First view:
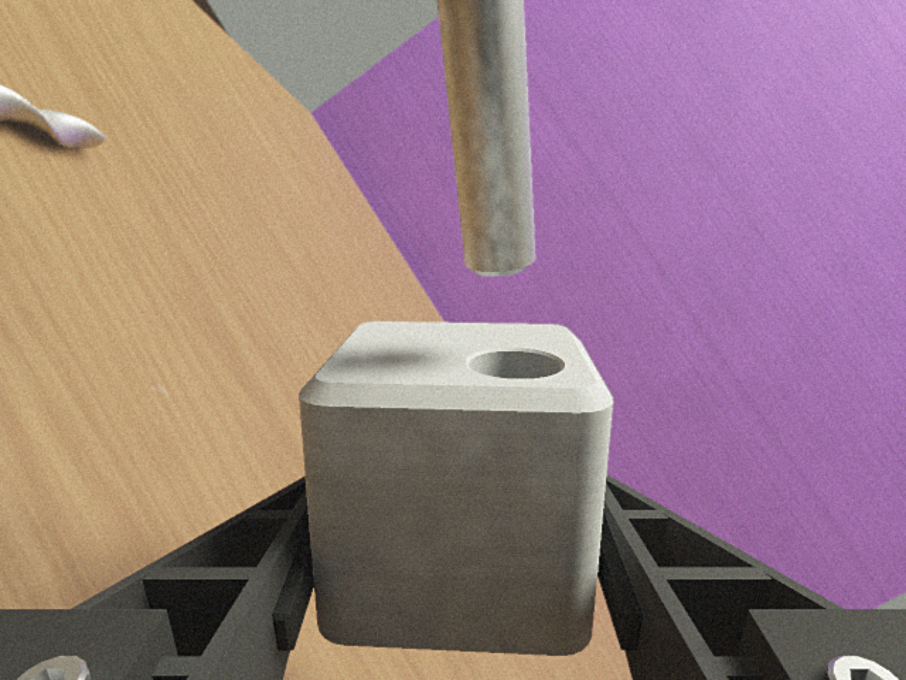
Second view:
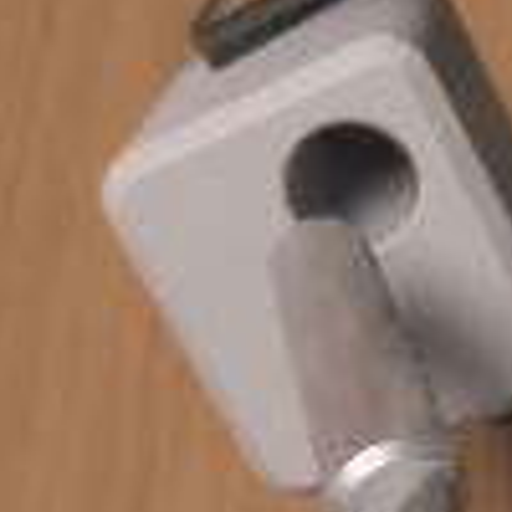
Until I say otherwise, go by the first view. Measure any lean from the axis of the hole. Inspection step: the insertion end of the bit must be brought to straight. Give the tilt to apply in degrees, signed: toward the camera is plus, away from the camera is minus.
11°
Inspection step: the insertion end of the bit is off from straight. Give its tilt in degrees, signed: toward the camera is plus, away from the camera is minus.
-11°
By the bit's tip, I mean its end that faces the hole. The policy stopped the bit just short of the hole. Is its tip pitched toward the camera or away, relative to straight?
Its tip is pitched away from the camera.
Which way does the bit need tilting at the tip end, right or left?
Left
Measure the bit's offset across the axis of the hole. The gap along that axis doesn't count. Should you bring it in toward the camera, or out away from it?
In toward the camera
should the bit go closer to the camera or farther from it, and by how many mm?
closer to the camera, 2.6 mm
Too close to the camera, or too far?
Too far.
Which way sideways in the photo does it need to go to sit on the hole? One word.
right
